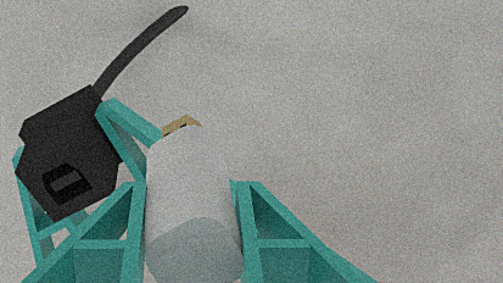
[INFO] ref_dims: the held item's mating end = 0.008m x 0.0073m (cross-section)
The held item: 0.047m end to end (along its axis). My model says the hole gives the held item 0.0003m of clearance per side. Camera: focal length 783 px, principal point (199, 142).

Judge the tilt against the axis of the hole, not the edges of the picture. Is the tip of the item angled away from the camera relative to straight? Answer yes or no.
yes
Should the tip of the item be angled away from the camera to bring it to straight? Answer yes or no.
no
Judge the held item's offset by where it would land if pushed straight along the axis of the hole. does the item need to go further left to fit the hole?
yes
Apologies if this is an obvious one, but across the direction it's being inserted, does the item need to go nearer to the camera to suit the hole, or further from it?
further
